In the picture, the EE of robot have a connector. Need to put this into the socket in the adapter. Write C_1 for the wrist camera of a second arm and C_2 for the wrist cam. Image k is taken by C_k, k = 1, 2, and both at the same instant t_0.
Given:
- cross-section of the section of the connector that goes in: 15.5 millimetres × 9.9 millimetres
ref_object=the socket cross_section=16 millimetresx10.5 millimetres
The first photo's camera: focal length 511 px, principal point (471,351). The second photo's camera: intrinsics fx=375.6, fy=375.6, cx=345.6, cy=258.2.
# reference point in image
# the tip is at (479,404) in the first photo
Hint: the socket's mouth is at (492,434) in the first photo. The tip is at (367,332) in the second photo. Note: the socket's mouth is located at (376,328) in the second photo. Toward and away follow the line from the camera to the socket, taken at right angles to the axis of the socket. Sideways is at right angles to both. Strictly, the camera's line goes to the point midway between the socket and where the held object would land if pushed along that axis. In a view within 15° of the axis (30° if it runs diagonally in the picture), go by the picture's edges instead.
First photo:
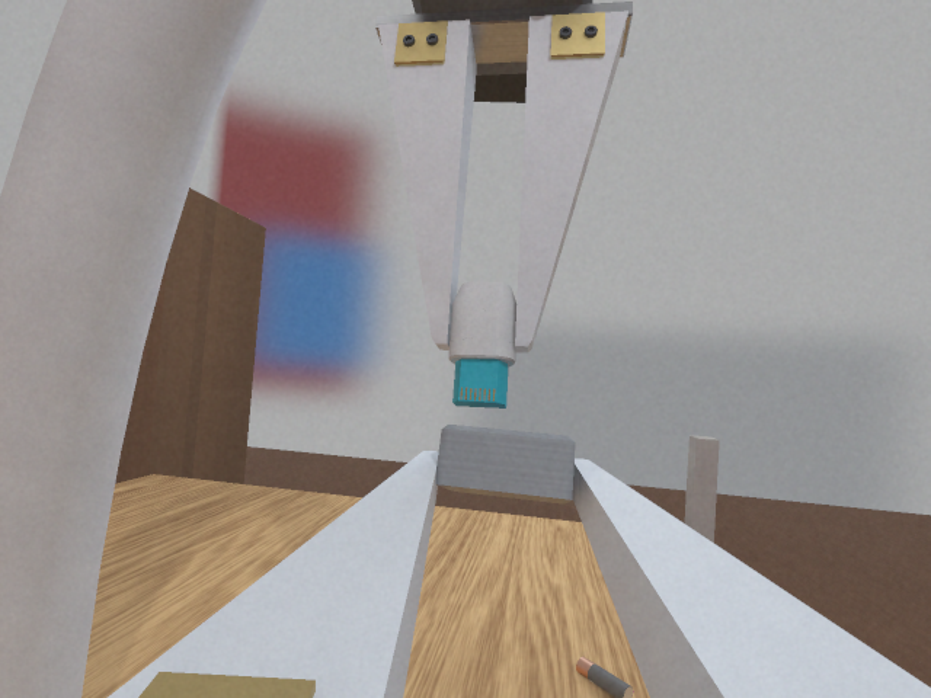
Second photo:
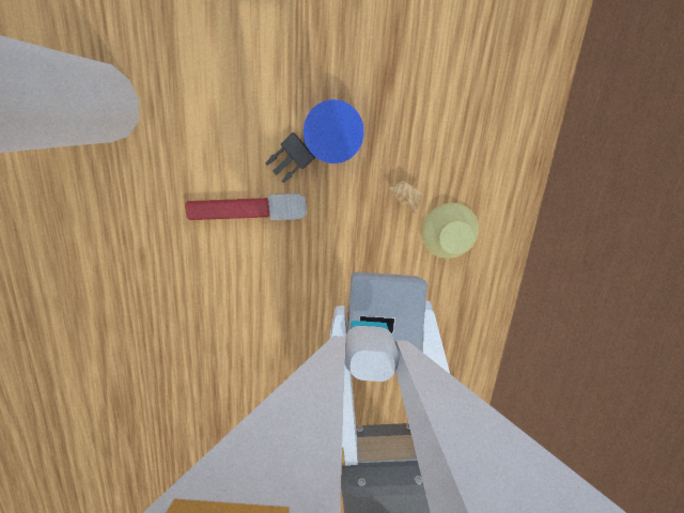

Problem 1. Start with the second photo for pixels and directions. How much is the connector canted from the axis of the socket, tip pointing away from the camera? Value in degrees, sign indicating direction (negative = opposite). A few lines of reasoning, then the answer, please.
If it were straight, the connector would be seen about 16° from end-on
It's seen about 19° from end-on
Its back end leans 19 - 16 = 3° farther from the camera, so its tip points closer to the camera
Answer: -3
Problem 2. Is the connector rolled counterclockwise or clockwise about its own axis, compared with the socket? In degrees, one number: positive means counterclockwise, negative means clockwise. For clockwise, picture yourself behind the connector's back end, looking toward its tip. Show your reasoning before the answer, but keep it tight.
Across its tip, its midline runs from (350,330) to (385,333)
Matched to the socket, that would run from (350,330) to (385,333)
So it's rolled about 0°
Answer: 0
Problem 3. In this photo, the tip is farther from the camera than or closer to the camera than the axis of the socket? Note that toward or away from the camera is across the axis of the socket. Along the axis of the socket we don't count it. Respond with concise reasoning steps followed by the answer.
The second photo: tip at (367,332), socket at (376,328)
The first photo: tip at (479,404), socket at (492,434)
Let g be the gap along the axis, d the offset away from the second photo's camera, and s the offset to the right in the second photo
s ≈ -4.4 mm
In the second photo it looks 0.0 mm out along the axis: 0.28 g + 0.96 d + 0.04 s = 0.0
In the first photo it looks 8.1 mm out along the axis: 0.99 g + 0.14 d - 0.05 s = 8.1
Solving: g = 8.3 mm, d = -2.2 mm
Answer: closer
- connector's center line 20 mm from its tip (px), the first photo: (483,339)
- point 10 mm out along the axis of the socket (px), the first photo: (496,400)
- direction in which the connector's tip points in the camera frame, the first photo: [-0.07, 0.97, -0.25]
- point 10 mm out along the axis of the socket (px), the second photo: (379,334)
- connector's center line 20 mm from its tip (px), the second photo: (370,348)
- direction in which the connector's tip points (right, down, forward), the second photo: [0.01, -0.13, 0.99]
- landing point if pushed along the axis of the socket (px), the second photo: (366,327)
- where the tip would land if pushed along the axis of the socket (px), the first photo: (475,433)
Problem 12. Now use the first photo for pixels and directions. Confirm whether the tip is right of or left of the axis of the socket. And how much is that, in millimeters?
4.9 mm left
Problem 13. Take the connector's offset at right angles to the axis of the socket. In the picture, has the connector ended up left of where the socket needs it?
Yes
